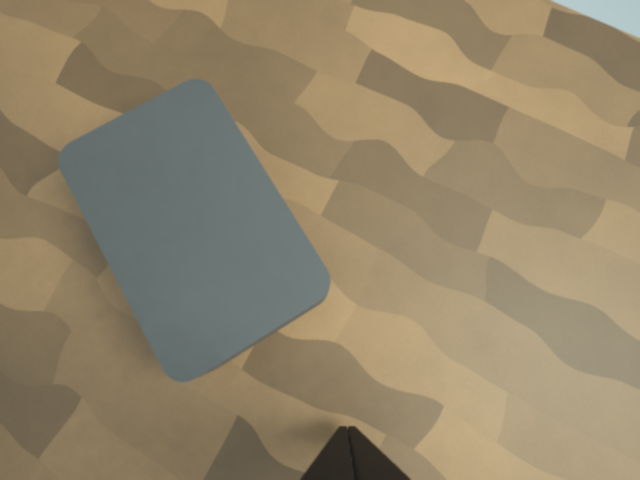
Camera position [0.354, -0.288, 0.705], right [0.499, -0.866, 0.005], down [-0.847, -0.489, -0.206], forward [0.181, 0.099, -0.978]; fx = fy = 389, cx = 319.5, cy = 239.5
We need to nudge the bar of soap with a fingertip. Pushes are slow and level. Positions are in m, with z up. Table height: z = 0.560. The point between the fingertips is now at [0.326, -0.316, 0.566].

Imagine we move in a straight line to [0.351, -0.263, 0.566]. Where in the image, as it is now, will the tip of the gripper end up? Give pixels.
[250, 295]

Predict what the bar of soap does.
It slides along with almost no turn.

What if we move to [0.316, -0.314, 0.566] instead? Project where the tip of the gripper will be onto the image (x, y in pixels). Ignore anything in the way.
[325, 468]

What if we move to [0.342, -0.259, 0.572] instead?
[223, 308]

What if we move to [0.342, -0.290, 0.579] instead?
[303, 360]
